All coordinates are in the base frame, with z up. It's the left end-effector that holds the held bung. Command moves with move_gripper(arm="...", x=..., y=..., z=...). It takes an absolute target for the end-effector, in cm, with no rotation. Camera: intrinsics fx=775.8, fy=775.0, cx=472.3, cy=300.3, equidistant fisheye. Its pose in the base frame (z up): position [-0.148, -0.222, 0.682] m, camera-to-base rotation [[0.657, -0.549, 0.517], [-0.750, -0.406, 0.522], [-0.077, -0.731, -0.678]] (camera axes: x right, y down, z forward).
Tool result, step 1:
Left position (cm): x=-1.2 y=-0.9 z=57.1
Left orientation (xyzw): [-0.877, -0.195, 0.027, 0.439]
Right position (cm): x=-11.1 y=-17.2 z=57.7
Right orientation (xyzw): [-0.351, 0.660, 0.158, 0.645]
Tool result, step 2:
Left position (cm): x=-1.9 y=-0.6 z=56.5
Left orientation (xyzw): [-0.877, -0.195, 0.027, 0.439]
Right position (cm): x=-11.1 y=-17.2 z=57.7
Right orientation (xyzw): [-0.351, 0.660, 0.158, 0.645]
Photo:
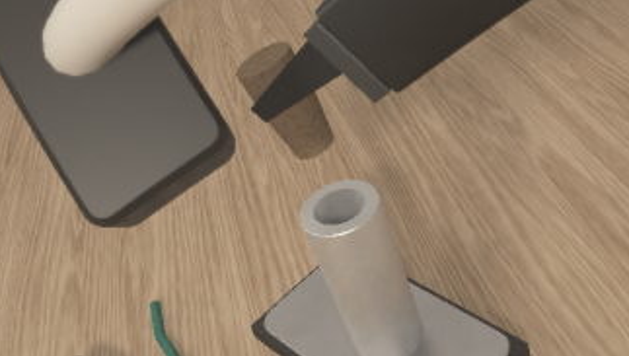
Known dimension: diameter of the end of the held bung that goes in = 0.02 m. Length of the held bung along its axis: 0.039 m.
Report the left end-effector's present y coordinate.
-0.6 cm
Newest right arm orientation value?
[-0.351, 0.660, 0.158, 0.645]
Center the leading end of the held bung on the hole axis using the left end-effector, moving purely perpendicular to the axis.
move_gripper(arm="left", x=-2.0, y=-0.8, z=56.5)
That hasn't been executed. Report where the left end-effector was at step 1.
x=-1.2 y=-0.9 z=57.1
